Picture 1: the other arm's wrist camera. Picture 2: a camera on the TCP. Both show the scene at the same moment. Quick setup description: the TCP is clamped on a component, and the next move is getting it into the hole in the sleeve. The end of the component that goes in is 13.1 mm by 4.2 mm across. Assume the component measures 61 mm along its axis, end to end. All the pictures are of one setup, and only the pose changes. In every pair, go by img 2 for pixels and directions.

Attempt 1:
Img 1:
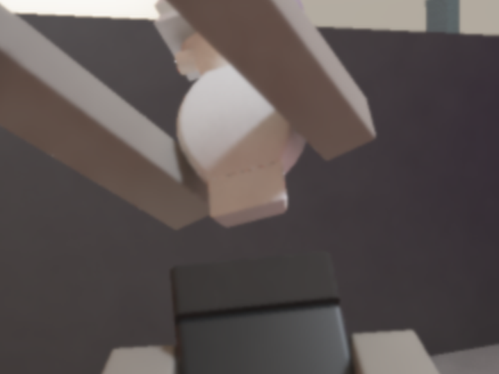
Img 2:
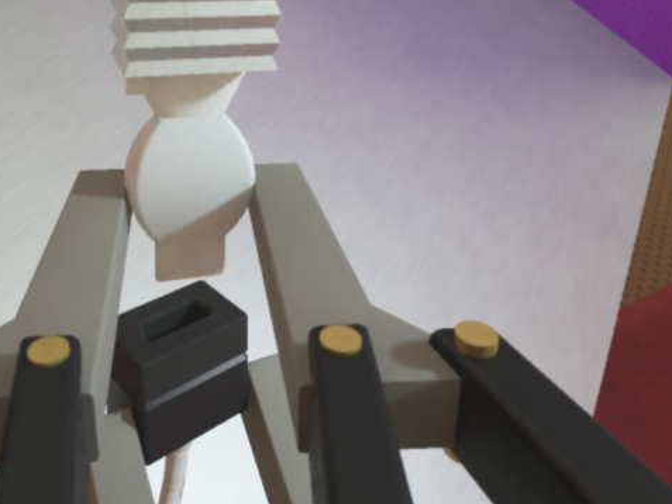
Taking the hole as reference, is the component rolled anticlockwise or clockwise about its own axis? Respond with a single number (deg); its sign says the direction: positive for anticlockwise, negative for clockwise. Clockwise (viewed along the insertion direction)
-21

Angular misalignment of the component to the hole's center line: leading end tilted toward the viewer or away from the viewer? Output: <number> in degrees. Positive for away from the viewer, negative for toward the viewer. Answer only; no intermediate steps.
-2

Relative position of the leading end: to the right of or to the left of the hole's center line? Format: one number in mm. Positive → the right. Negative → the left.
3.1

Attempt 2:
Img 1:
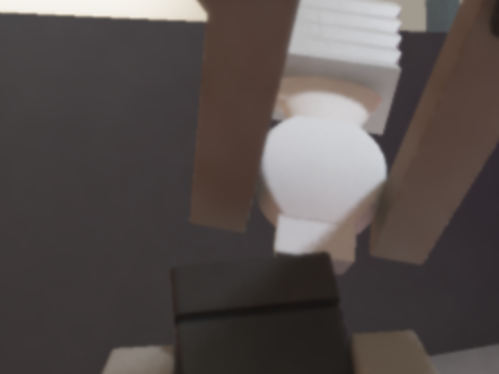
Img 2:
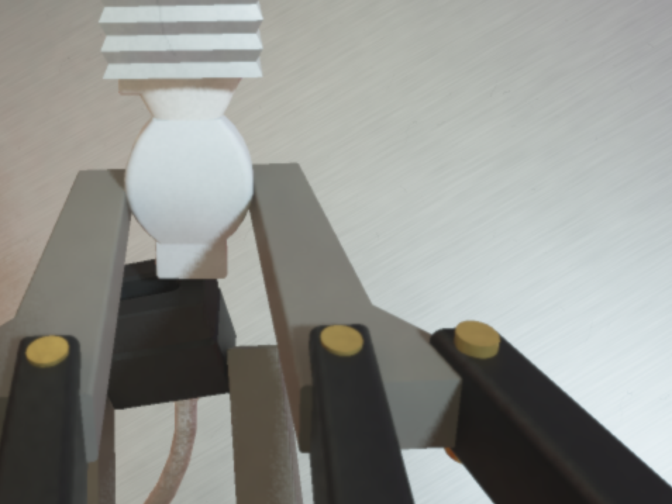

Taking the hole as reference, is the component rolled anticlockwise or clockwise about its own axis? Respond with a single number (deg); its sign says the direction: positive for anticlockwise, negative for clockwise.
3

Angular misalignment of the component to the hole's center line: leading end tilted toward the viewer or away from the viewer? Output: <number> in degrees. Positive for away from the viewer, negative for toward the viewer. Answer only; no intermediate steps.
-1

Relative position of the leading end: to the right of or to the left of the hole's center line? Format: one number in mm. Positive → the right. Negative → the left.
9.5

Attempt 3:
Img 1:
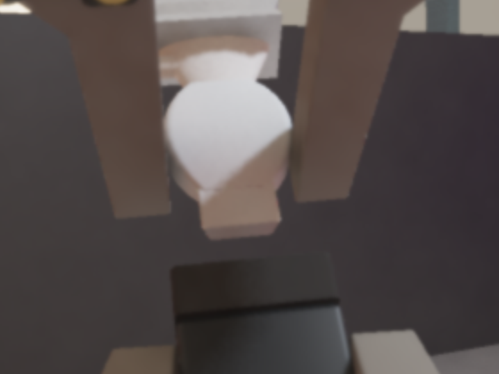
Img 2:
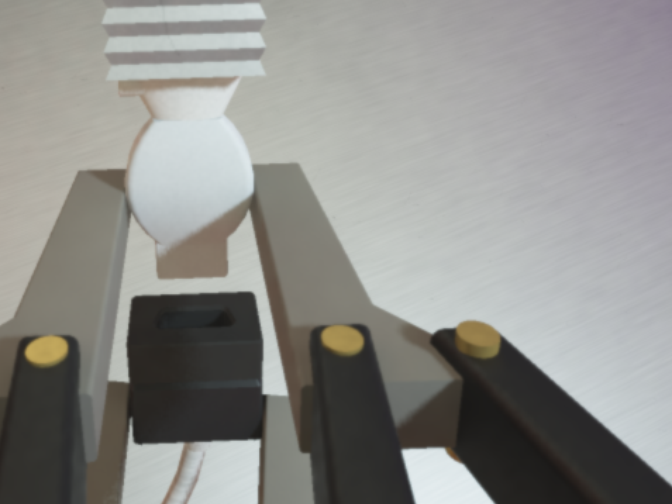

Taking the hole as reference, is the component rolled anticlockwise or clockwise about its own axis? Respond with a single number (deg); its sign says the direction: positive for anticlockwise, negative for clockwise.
0

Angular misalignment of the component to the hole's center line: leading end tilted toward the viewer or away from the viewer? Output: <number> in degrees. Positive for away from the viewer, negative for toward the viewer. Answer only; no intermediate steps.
0

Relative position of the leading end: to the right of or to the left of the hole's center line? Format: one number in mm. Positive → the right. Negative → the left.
0.0

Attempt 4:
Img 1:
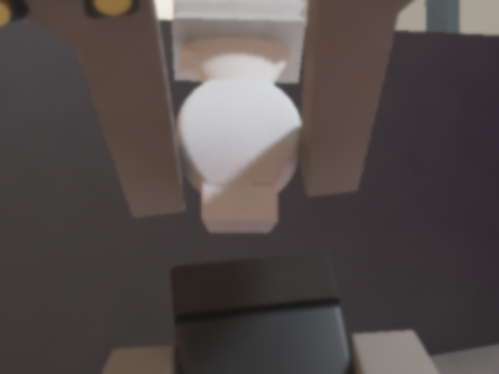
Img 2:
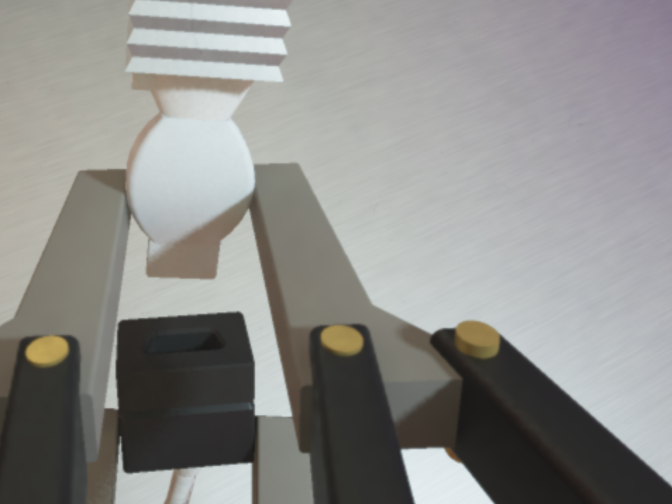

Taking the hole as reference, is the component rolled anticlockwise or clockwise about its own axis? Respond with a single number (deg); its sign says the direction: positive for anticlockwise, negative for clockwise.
0

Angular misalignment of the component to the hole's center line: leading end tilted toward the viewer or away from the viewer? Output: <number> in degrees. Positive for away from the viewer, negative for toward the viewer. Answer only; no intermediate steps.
0

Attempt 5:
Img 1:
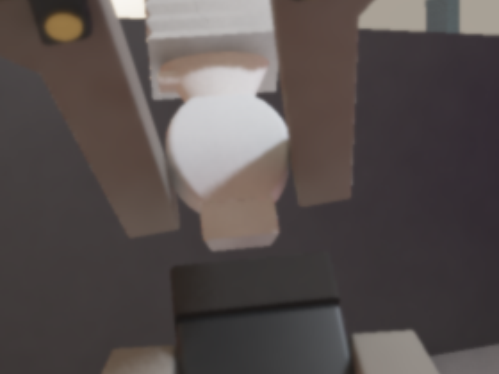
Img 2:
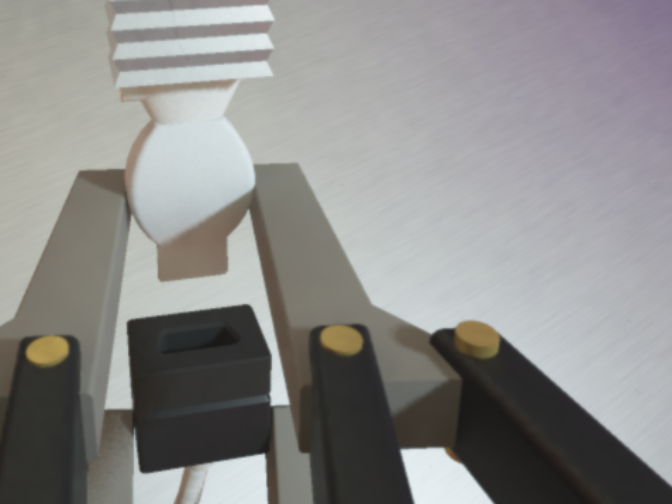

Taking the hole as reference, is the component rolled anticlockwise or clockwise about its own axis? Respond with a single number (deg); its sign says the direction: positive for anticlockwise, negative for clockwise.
0

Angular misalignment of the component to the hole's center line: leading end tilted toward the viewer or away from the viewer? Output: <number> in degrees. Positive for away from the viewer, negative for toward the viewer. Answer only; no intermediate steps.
0

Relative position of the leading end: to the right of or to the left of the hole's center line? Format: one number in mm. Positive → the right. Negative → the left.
-0.5
